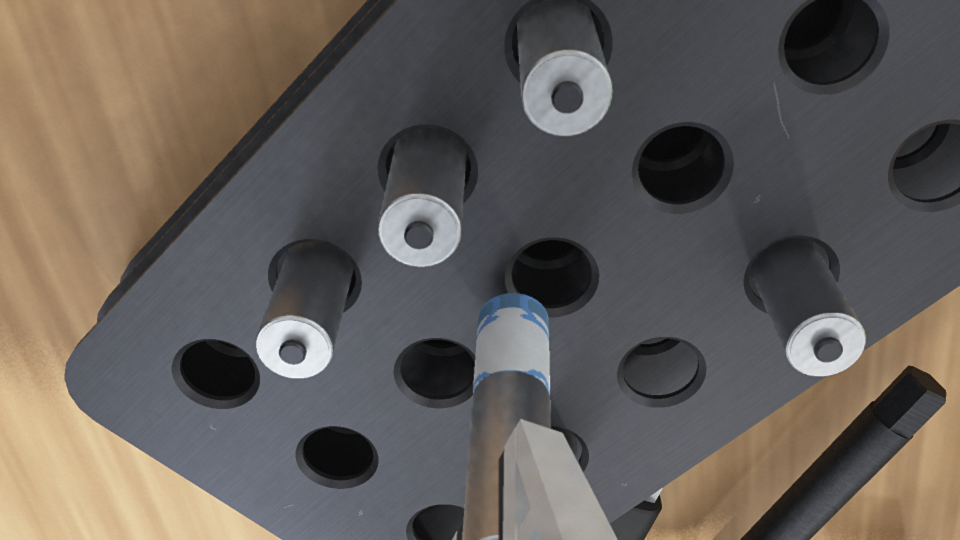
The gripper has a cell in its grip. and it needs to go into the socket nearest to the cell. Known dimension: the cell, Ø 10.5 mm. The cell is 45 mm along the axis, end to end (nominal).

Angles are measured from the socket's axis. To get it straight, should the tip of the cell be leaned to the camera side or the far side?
Lean it 5° to the far side.

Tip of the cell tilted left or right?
Right

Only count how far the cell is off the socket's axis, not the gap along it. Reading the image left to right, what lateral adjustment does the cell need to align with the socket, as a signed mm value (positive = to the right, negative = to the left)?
+6 mm

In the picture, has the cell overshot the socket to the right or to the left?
It has overshot to the left.

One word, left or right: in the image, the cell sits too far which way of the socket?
left

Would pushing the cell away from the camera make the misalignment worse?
Yes

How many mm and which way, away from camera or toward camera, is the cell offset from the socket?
4 mm away from the camera.
